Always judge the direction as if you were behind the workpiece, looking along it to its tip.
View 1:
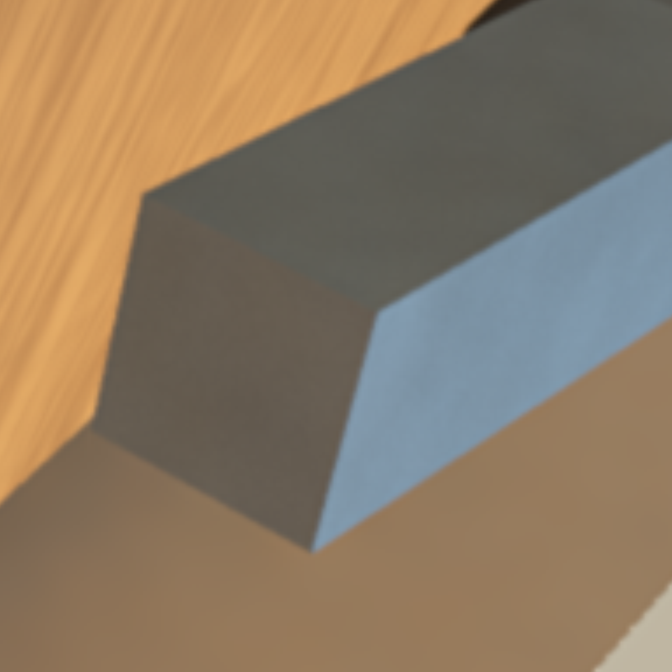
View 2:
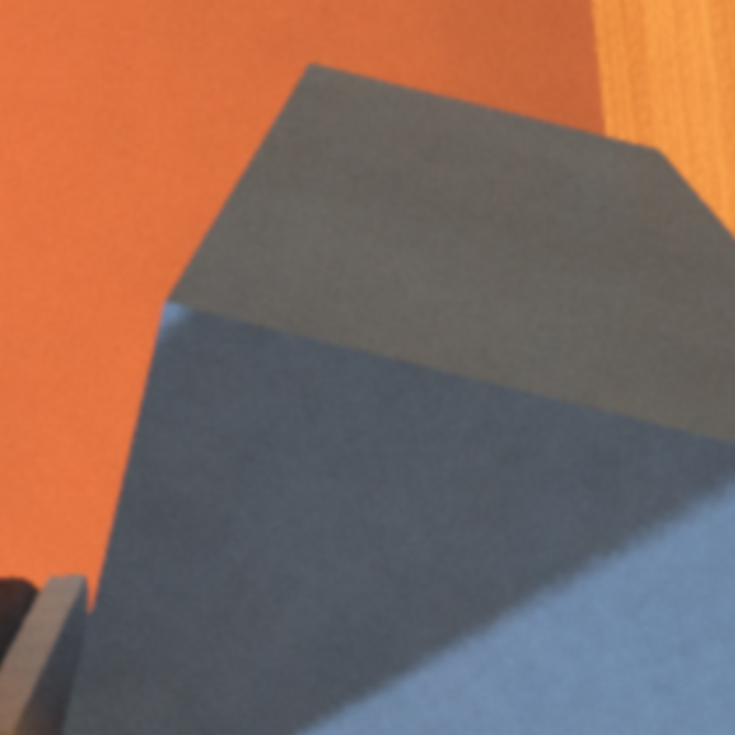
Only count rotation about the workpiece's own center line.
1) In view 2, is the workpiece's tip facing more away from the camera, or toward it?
Away
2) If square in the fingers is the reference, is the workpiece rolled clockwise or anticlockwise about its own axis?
Clockwise
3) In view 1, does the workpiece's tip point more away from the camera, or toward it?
Toward
